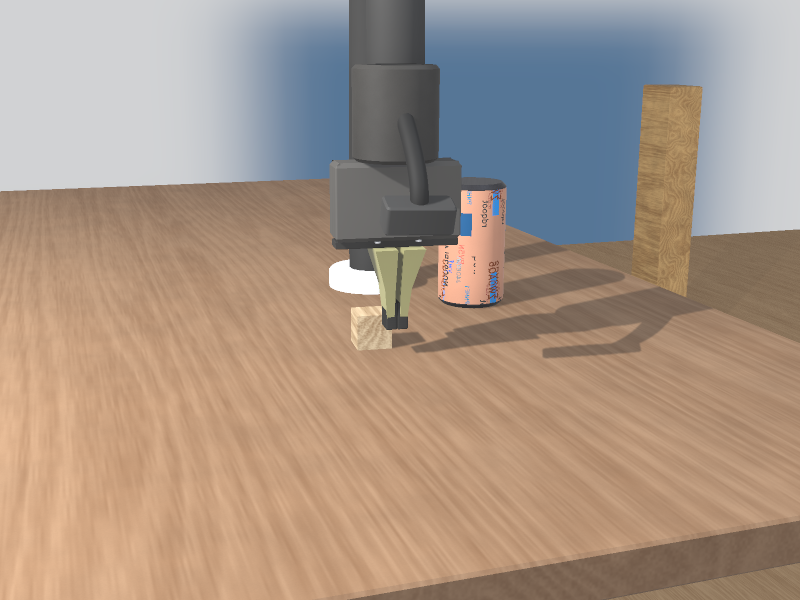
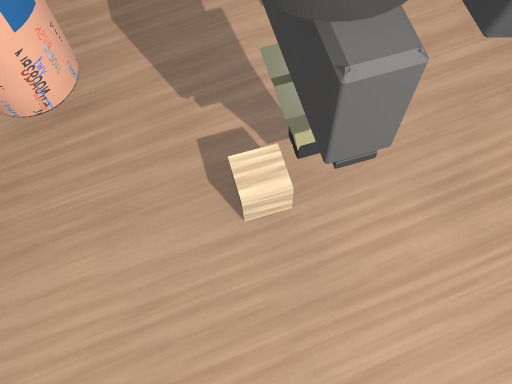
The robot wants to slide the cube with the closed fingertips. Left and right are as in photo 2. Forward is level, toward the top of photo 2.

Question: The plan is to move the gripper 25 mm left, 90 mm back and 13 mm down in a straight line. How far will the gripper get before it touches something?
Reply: About 16 mm
